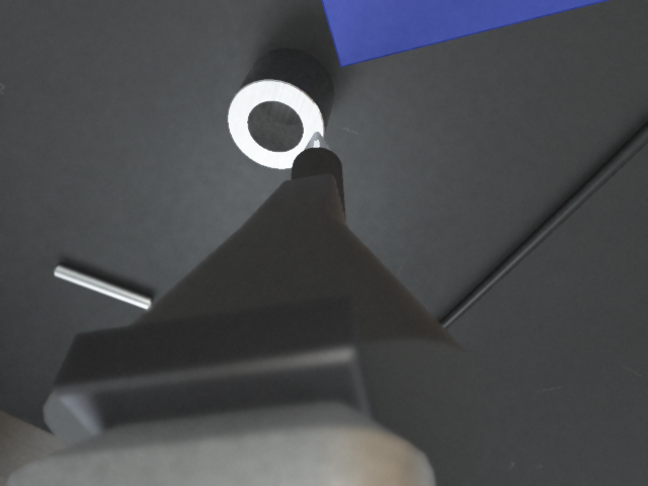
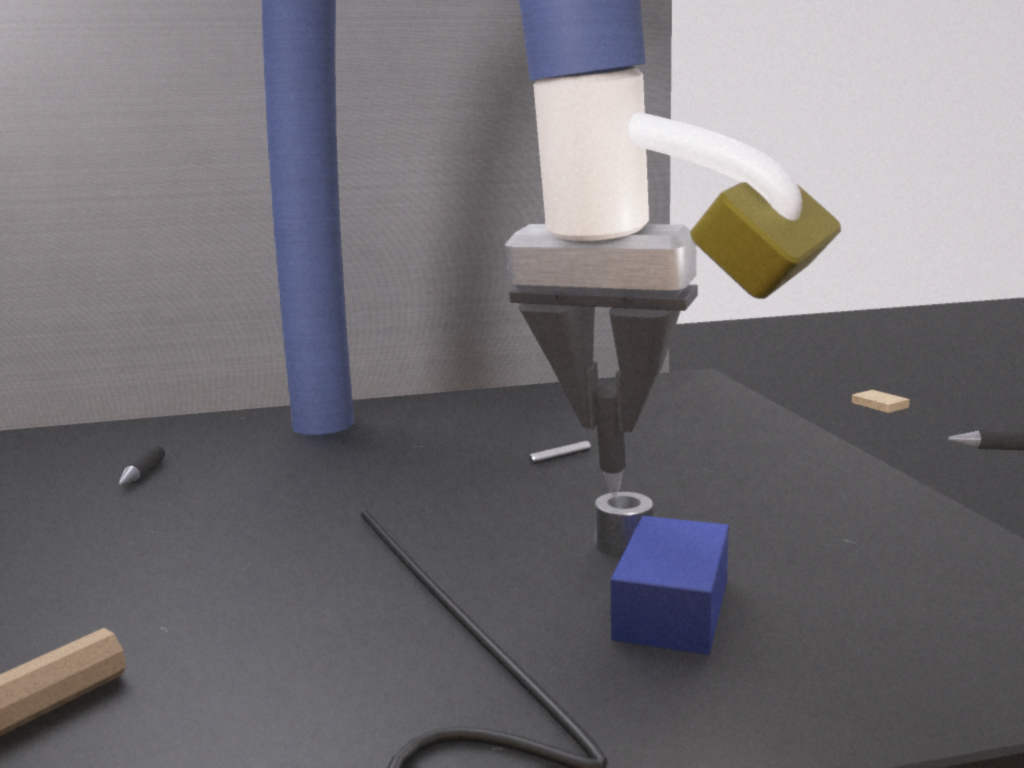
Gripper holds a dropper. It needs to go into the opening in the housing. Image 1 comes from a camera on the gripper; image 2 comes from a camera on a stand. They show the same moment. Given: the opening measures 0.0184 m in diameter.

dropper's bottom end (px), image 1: (317, 134)
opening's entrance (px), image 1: (275, 127)
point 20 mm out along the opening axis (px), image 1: (260, 161)
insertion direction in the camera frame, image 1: [0.14, -0.66, 0.74]
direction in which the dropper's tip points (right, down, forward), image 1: [-0.01, -0.64, 0.77]
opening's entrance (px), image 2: (623, 502)
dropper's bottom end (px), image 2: (614, 499)
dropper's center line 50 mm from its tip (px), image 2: (609, 414)
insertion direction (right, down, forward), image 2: [0.04, 0.97, 0.25]
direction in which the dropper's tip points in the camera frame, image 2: [0.10, 0.92, 0.39]
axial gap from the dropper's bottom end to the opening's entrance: 7.8 mm
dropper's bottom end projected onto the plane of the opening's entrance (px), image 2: (615, 512)
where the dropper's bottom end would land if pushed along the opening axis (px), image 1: (320, 122)
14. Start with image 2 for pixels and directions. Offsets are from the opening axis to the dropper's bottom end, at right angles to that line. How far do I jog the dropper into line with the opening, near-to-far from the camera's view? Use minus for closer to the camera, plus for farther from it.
+14.1 mm
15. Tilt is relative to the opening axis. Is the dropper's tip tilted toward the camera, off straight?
No.
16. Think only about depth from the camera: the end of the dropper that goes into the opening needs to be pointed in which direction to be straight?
Toward the camera
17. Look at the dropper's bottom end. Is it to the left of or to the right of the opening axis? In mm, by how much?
left, 4.9 mm
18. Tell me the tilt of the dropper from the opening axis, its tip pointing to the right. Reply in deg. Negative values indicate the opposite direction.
3
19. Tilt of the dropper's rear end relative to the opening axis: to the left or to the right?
left
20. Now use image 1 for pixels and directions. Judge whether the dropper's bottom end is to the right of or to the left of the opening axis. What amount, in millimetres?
right, 12.8 mm
